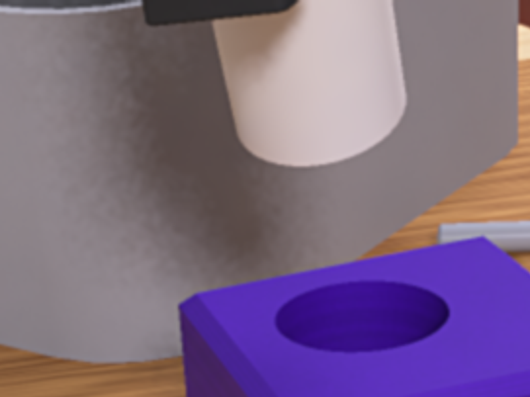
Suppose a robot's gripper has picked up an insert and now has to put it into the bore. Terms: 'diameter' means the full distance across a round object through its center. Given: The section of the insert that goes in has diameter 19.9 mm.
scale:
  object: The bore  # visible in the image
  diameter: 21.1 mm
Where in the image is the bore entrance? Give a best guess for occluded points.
(361, 315)

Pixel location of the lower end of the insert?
(319, 111)

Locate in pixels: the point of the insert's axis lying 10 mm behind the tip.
(307, 42)

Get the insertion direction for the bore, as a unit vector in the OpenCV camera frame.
[0.14, 0.88, 0.46]

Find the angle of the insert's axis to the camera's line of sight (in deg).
53°

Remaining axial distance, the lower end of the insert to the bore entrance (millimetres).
26 mm

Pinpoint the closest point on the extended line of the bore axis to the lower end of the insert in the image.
(352, 114)

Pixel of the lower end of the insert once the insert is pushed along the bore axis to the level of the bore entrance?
(329, 309)

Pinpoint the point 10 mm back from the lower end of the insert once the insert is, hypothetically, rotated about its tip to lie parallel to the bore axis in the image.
(315, 28)

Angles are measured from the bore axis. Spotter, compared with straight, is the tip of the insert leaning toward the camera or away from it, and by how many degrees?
Away from the camera, 19°

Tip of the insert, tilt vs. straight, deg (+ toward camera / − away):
-19°

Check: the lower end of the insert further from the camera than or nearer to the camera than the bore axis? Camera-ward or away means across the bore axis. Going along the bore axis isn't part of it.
further

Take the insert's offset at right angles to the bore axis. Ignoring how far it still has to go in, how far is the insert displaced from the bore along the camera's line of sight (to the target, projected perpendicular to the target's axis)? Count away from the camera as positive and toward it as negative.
+2 mm

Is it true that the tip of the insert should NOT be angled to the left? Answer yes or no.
no

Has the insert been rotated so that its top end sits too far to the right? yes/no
no
